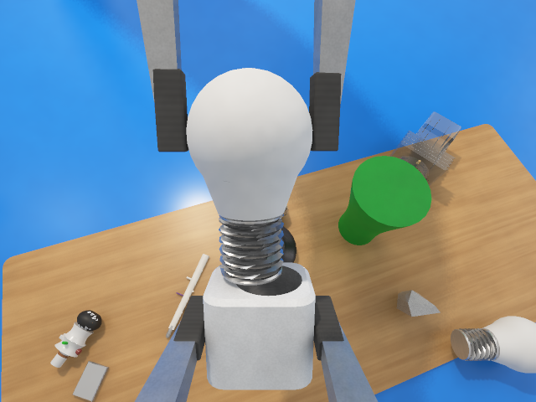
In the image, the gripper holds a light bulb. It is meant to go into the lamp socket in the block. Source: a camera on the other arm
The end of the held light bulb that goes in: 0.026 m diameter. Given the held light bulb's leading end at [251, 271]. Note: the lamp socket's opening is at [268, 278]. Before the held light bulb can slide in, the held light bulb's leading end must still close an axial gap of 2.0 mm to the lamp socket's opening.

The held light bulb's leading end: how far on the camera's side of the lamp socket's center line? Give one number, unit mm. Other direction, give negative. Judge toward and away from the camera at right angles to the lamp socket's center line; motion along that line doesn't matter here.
-2.5
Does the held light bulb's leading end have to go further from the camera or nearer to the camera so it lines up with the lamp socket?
Nearer
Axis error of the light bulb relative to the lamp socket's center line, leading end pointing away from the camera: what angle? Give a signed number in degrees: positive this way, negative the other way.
2
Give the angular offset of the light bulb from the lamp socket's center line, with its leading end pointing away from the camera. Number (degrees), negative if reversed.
2
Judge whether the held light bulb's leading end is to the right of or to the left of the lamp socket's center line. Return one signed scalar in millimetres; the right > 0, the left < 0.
-6.8
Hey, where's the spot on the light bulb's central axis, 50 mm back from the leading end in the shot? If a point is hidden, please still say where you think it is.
[250, 148]
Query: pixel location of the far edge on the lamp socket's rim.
[267, 264]
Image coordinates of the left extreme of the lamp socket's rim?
[234, 278]
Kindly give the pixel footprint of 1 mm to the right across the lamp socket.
2.5
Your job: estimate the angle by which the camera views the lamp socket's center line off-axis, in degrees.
63°
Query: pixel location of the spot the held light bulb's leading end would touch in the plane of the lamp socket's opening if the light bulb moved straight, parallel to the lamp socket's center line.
[251, 275]
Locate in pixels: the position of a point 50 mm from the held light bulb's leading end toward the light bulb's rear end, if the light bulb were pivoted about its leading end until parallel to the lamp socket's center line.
[250, 148]
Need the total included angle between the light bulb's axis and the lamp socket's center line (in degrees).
2°
